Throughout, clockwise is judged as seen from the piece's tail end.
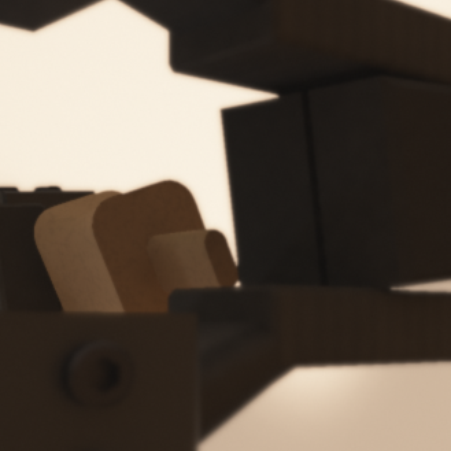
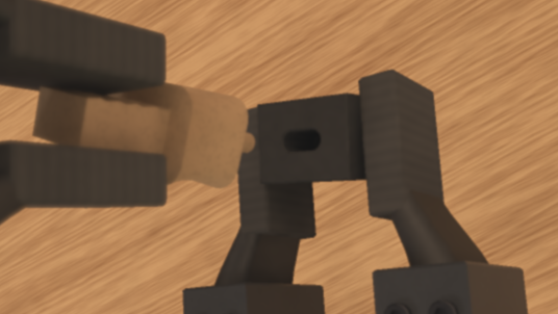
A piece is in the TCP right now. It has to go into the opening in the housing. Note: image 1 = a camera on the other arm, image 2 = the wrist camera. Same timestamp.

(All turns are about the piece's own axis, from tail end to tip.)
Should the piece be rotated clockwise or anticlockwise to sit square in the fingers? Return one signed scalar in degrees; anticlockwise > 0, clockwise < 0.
16

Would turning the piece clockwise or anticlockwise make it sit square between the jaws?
Anticlockwise
